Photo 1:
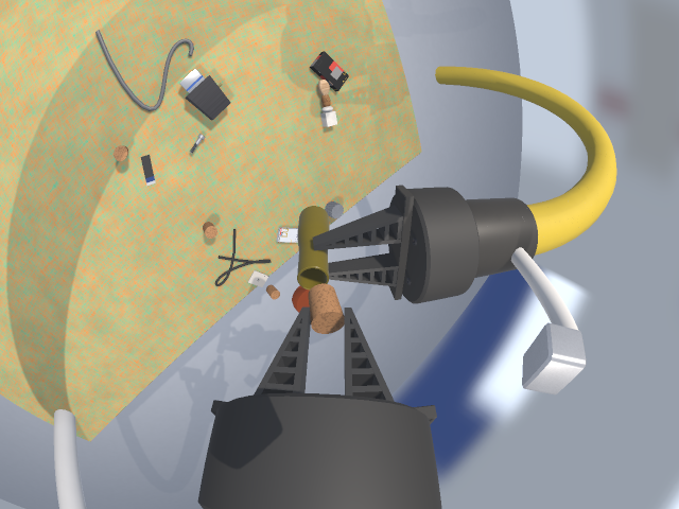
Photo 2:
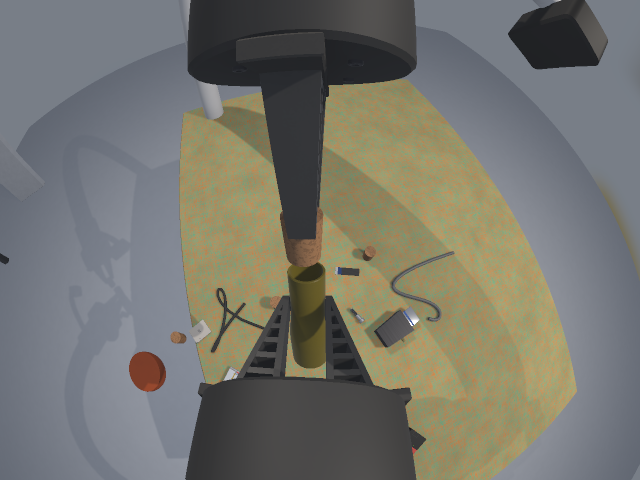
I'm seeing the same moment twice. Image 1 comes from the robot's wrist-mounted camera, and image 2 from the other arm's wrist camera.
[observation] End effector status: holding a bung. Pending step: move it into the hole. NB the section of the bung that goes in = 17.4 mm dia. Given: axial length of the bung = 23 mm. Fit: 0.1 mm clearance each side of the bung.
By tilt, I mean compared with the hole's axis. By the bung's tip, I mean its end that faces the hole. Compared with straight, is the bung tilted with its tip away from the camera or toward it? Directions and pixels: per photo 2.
It's tilted with its tip away from the camera.
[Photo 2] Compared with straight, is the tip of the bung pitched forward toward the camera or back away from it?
The tip is pitched back away from the camera.
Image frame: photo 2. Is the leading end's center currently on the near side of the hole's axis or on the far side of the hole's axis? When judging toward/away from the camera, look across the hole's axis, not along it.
near side
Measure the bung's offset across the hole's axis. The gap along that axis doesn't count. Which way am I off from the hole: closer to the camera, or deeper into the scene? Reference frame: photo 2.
Closer to the camera.
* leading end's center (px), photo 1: [321, 294]
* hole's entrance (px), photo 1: [313, 279]
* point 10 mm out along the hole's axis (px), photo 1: [312, 290]
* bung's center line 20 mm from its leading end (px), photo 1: [327, 319]
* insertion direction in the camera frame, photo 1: [-0.07, -0.59, 0.80]
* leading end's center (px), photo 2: [303, 255]
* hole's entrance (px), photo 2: [306, 270]
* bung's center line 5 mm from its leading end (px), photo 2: [303, 247]
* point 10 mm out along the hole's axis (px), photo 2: [305, 254]
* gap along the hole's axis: 13 mm
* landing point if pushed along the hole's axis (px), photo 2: [304, 276]
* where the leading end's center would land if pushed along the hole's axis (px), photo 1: [321, 279]
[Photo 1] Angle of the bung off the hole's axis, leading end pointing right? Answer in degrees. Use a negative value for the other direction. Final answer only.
-7
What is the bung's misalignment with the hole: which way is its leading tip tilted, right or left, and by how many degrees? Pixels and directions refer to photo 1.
Left, 7 degrees
